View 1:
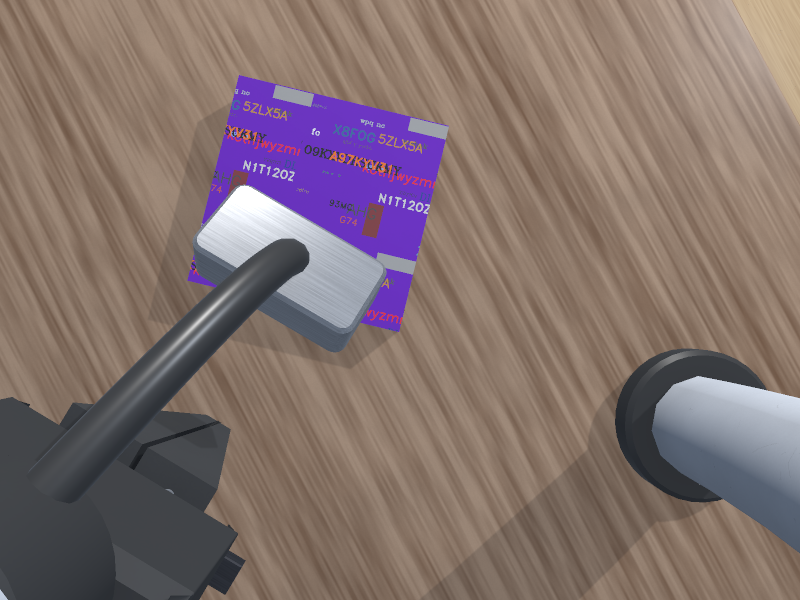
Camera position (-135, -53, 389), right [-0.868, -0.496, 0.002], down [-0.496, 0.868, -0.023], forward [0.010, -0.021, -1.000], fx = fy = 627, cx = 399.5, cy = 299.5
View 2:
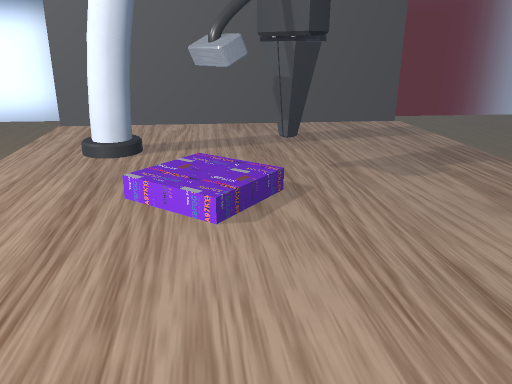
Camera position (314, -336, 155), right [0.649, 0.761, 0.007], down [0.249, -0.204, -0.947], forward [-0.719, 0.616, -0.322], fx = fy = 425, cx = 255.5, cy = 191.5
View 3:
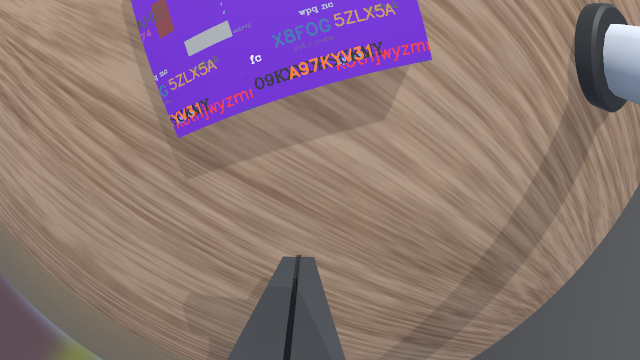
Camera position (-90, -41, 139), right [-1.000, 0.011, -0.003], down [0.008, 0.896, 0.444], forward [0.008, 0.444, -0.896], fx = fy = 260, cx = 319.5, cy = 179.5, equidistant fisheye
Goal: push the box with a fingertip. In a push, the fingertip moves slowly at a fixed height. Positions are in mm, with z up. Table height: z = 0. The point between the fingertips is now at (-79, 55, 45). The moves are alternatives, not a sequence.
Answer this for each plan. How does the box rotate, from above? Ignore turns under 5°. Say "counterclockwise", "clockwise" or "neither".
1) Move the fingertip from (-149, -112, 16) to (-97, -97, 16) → neither
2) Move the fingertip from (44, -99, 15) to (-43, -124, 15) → clockwise
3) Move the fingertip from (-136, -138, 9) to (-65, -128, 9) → counterclockwise
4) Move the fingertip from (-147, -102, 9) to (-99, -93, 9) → neither
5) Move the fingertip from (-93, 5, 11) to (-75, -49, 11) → neither
